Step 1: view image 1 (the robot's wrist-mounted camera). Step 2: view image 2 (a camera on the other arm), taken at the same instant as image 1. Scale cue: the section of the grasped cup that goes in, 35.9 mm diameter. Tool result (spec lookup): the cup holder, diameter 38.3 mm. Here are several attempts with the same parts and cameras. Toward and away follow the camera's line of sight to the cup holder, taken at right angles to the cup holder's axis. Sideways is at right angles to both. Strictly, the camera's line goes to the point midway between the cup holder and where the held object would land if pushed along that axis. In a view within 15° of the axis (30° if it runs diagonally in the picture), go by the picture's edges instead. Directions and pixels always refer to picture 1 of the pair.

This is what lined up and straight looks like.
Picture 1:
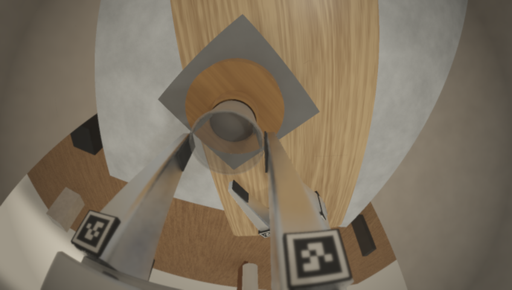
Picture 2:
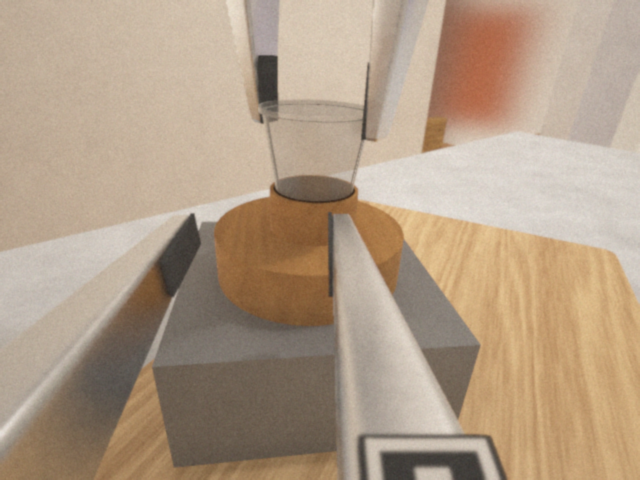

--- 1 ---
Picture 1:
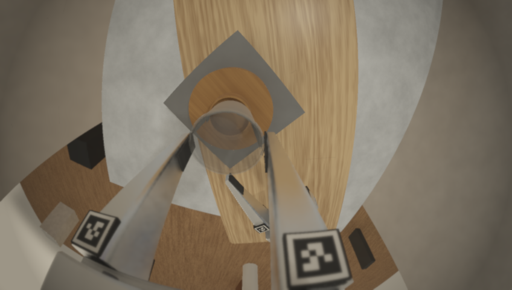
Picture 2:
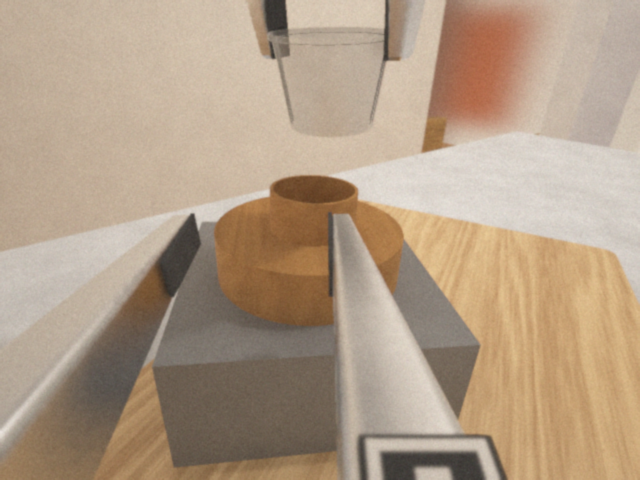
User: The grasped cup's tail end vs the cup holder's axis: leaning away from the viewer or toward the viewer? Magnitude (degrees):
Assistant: away, 6 degrees
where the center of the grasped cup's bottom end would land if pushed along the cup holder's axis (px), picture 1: [233, 111]
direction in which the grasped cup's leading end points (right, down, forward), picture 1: [-0.03, -0.55, 0.84]

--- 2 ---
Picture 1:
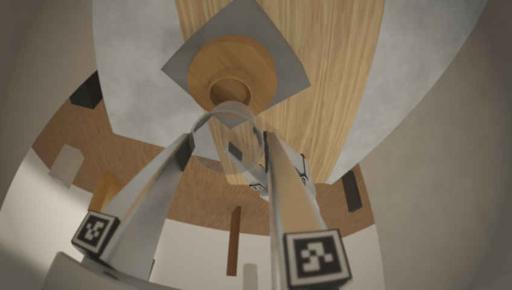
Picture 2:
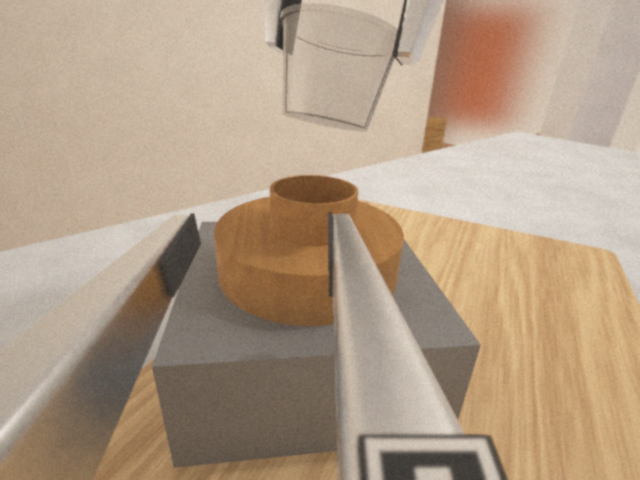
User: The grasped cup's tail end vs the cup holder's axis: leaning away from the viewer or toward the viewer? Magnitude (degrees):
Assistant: toward, 16 degrees
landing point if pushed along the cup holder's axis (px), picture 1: [236, 99]
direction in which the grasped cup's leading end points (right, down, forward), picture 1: [0.01, -0.54, 0.84]

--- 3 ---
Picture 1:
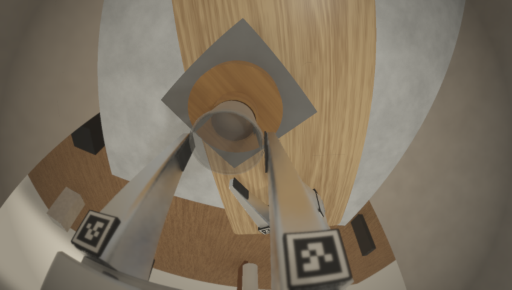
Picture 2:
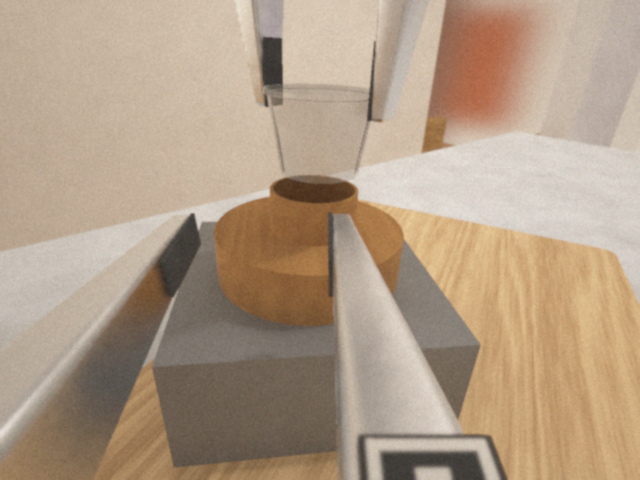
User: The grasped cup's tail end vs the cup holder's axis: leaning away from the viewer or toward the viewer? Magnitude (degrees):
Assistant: 0 degrees
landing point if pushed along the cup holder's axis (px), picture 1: [233, 118]
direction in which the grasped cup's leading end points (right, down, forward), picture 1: [0.01, -0.54, 0.84]

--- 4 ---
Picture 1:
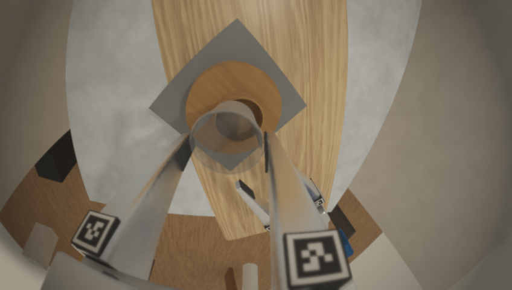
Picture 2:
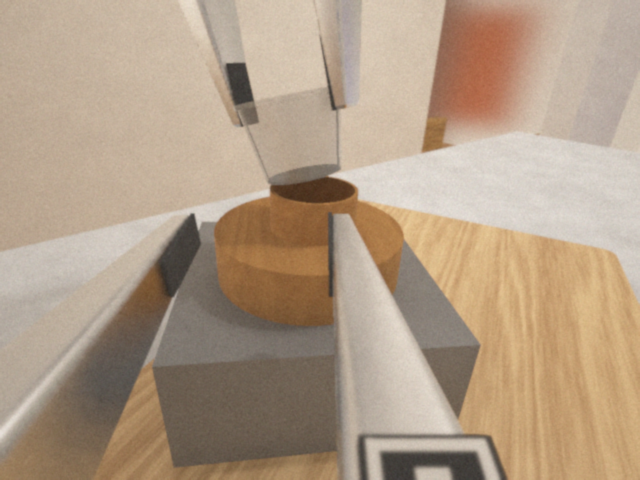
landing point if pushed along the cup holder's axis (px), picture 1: [231, 119]
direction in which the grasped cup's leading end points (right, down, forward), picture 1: [0.01, -0.54, 0.84]

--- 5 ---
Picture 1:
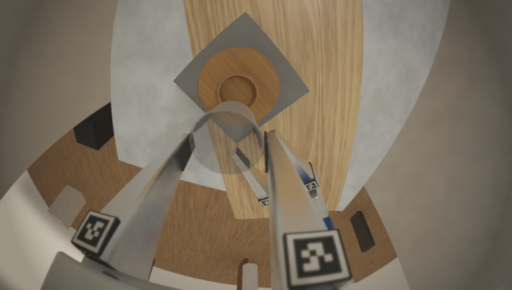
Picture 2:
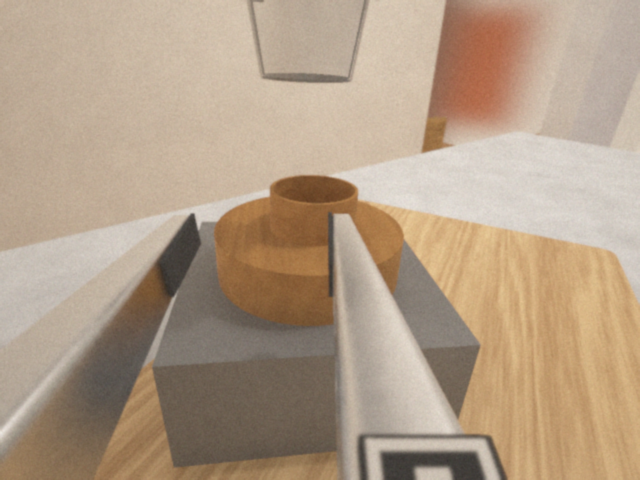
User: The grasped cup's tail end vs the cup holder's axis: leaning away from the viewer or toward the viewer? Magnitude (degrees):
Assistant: 0 degrees
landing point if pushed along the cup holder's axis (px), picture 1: [238, 102]
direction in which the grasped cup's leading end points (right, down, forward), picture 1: [0.01, -0.54, 0.84]
